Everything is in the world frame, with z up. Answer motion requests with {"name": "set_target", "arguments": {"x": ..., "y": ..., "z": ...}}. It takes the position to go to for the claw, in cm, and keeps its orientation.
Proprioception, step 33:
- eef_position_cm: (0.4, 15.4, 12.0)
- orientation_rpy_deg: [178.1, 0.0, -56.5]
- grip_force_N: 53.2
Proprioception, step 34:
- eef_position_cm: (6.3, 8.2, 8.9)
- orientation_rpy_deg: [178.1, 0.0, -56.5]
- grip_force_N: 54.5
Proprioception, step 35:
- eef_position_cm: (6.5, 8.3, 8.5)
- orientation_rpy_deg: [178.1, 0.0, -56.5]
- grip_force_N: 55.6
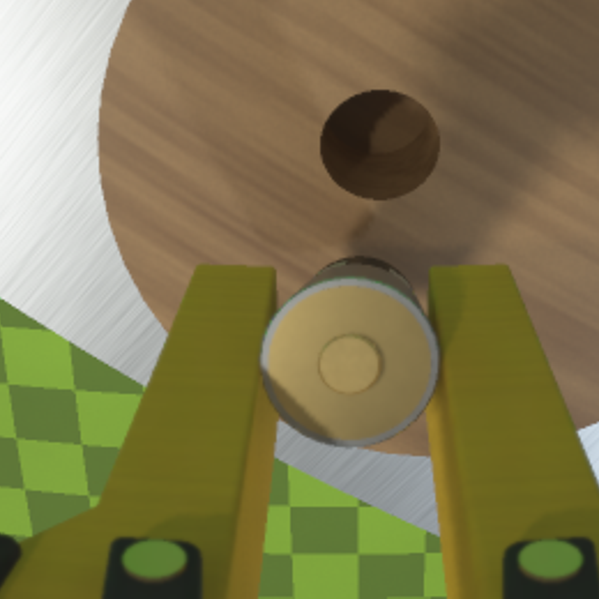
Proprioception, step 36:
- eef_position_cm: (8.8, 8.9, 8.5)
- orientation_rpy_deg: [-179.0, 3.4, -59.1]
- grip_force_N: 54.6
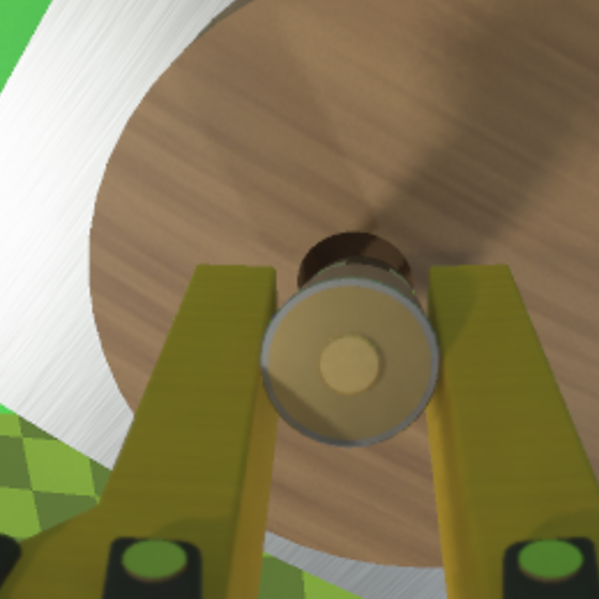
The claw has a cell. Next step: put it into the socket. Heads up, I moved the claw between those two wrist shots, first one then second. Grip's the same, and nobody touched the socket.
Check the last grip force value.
54.6 N
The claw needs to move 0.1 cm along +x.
{"name": "set_target", "arguments": {"x": 8.9, "y": 8.9, "z": 8.5}}
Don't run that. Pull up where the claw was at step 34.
(6.3, 8.2, 8.9)
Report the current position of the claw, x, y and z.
(8.8, 8.9, 8.5)
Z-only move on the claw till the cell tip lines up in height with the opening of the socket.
{"name": "set_target", "arguments": {"x": 8.8, "y": 8.9, "z": 7.4}}
